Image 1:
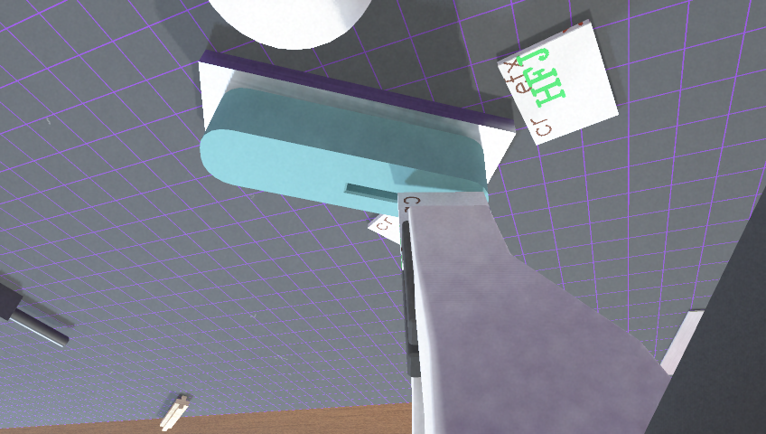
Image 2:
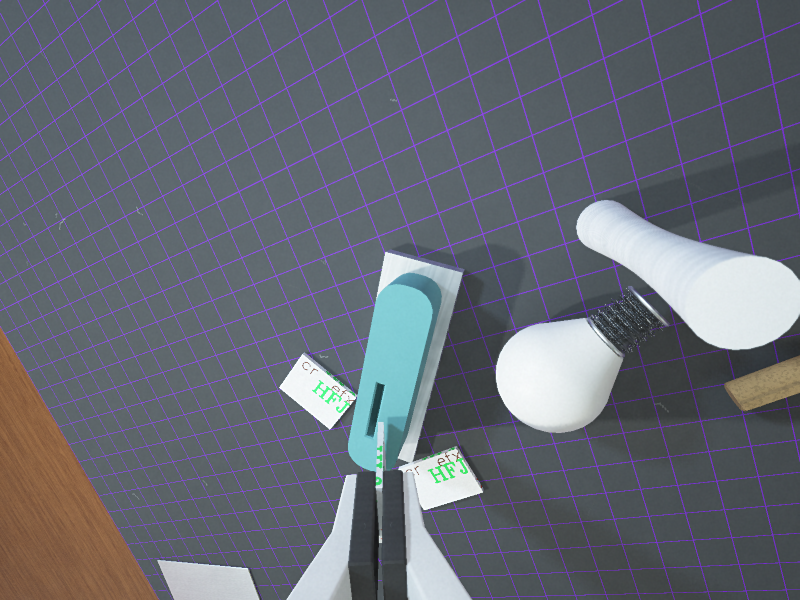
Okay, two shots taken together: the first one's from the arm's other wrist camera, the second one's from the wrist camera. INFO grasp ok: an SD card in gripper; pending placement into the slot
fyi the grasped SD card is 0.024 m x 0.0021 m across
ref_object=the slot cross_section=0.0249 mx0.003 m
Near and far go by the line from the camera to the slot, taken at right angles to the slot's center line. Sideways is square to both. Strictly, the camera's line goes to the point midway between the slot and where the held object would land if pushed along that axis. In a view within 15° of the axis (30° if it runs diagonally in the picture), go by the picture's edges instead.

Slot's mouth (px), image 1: (389,196)
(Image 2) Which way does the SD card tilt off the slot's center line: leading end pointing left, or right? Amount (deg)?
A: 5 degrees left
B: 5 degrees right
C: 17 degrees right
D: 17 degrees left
D
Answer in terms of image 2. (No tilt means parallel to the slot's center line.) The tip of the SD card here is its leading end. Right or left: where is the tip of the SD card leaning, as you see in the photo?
left
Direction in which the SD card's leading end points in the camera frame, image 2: [-0.03, -0.35, 0.94]
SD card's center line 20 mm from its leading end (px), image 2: (381,486)
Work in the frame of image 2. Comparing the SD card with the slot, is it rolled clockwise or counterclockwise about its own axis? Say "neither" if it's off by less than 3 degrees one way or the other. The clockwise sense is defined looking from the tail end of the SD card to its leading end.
Counterclockwise
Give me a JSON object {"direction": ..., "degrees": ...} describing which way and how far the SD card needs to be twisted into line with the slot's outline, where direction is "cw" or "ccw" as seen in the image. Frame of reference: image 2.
{"direction": "cw", "degrees": 13}
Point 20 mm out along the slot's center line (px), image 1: (384,252)
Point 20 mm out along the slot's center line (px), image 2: (355,442)
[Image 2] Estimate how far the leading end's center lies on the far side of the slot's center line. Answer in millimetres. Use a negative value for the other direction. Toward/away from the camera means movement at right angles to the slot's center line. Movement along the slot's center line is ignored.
12
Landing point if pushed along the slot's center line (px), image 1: (440,191)
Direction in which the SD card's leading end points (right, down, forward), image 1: [-0.01, -0.53, 0.84]
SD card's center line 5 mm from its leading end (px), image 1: (442,204)
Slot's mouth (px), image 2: (374,411)
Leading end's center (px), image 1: (440,194)
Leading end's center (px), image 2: (382,446)
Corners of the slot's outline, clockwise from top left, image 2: (377,383), (384,385), (372,438), (365,436)
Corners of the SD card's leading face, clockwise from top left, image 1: (397,192), (483,191), (482,197), (397,198)
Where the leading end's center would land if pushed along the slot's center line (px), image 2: (383,444)
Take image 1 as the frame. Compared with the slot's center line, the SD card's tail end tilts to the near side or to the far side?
Near side
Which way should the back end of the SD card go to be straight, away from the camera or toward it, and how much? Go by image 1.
Away from the camera, 17 degrees.
